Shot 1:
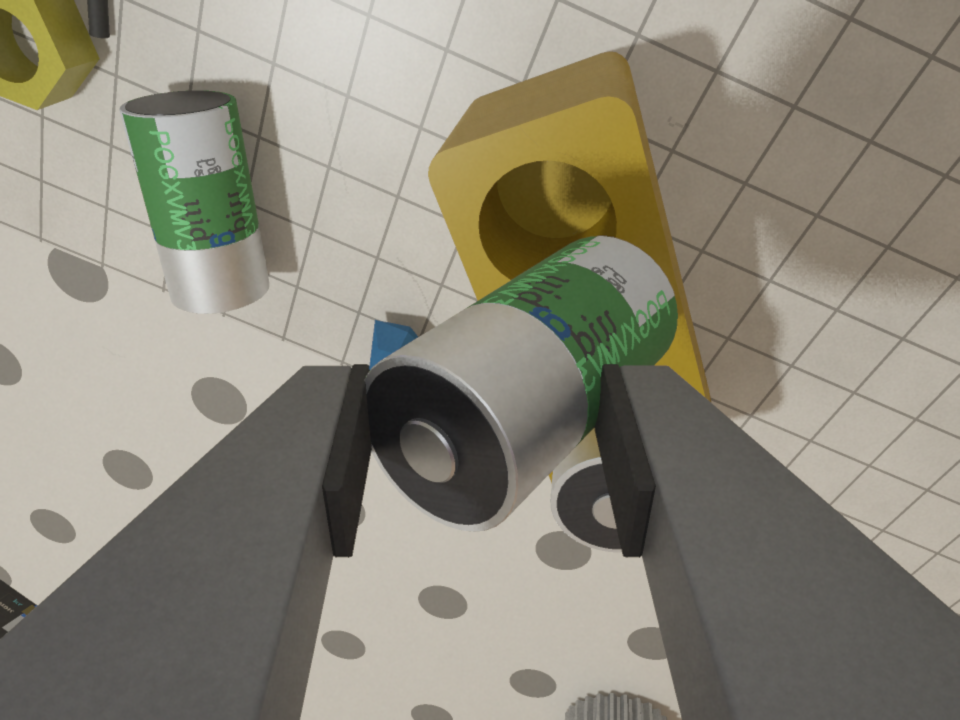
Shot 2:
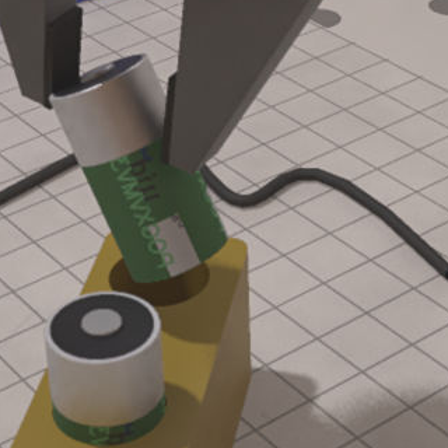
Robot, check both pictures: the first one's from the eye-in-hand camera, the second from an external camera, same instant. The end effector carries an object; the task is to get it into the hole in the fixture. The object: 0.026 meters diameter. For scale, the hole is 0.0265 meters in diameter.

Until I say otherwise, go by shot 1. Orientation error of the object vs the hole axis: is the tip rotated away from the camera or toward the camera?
Away

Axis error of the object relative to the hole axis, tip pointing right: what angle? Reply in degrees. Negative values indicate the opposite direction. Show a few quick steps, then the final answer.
Tip at (608, 306)
50 mm back along its center line: (431, 448)
If it were straight, that would be at (605, 506)
The difference has a component of 180.7 px left
At about 8.08 px/mm, that's 180.7 / 8.08 = 22.4 mm
Its back end leans asin(22.4 / 50) = 27° that way, so its tip points right
Final answer: 27

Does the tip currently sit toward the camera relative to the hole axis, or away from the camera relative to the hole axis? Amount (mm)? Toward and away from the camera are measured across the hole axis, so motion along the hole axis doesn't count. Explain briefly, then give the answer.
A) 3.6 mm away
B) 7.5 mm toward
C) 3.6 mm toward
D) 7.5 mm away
Shot 1: tip at (608, 306), hole at (546, 228)
Shot 2: tip at (180, 257), hole at (159, 275)
Let g be the gap along the axis, d the offset away from shot 1's camera, and s the offset to the right in shot 1
s ≈ 12.6 mm
In shot 1 it looks 11.3 mm out along the axis: 0.39 g + 0.92 d - 0.11 s = 11.3
In shot 2 it looks 4.1 mm out along the axis: 0.81 g - 0.47 d - 0.35 s = 4.1
Solving: g = 14.9 mm, d = 7.5 mm
Final answer: D

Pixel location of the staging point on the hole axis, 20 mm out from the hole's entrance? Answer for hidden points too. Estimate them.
(537, 274)

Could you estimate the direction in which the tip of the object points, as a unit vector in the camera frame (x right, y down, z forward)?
[0.59, -0.42, 0.69]

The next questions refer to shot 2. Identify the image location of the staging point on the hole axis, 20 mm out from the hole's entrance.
(154, 211)

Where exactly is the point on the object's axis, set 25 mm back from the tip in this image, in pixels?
(139, 167)

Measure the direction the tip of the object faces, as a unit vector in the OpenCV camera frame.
[0.40, 0.89, 0.20]

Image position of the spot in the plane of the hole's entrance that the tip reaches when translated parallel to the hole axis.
(183, 306)

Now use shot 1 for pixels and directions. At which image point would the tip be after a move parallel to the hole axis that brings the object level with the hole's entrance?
(608, 269)

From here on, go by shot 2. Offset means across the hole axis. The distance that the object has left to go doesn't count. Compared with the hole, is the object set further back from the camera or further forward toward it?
Further forward

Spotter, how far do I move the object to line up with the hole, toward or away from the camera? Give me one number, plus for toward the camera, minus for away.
-13.5 mm
